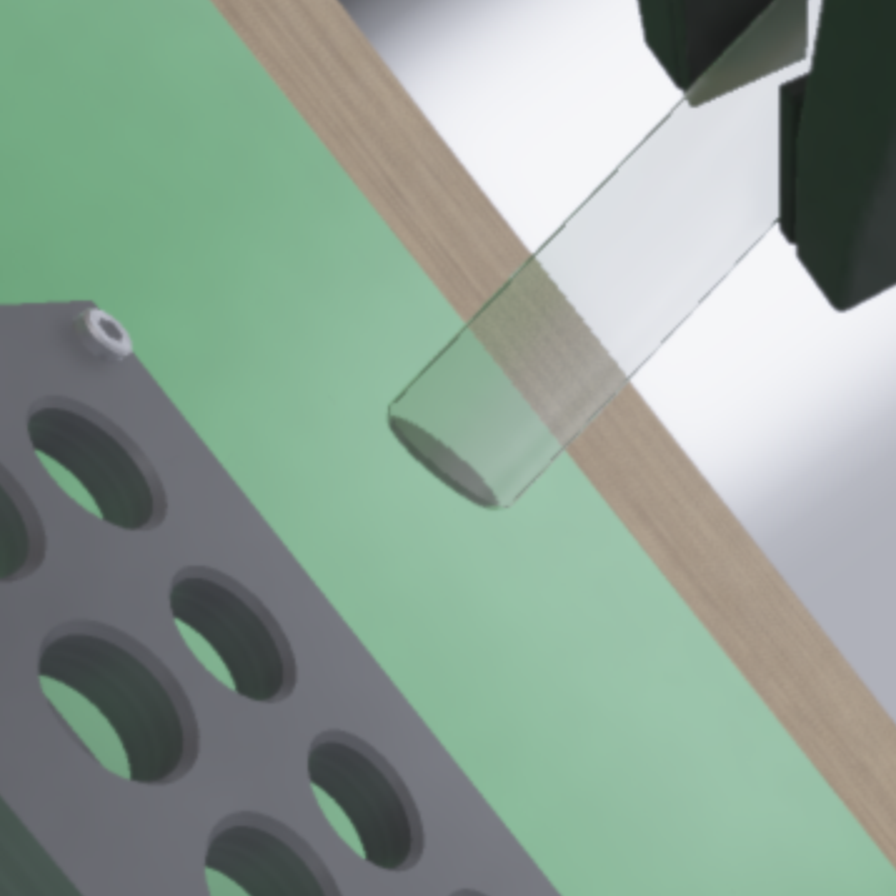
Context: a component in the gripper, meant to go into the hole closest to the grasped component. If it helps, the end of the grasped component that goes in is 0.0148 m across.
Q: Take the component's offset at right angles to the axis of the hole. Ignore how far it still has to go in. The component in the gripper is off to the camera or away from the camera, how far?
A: Away from the camera, 6.3 mm.

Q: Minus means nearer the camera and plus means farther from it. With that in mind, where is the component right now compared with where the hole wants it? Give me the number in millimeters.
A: +6.3 mm

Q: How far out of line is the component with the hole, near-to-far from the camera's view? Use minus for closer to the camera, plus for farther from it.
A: +6.3 mm

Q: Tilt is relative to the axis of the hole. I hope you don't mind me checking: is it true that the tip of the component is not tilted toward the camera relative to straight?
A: No

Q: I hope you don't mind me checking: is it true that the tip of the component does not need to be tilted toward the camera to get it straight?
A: Yes

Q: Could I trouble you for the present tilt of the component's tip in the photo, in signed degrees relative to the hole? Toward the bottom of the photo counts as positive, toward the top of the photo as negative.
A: +11°

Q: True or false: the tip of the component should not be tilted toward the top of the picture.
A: False
